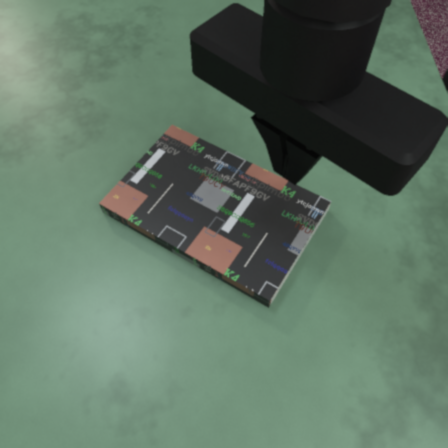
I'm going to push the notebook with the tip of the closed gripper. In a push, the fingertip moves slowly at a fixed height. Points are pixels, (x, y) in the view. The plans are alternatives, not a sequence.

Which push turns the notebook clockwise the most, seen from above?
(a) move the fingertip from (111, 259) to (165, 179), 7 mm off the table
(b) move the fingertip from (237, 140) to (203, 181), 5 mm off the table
(a)

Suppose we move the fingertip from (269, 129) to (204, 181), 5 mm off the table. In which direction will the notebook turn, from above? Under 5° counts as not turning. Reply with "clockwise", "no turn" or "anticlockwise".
anticlockwise

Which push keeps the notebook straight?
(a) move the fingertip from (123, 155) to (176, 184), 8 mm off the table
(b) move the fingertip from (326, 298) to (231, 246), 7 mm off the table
(a)

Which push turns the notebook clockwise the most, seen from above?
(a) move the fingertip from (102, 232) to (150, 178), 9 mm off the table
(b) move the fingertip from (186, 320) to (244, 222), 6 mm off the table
(a)
